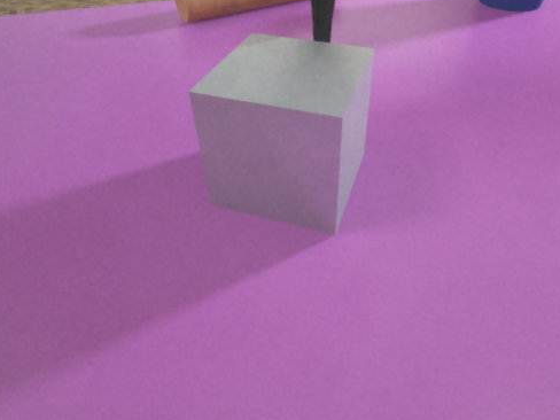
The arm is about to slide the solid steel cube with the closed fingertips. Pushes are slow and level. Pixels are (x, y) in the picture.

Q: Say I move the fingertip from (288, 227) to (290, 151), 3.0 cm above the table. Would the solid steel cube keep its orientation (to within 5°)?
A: Yes
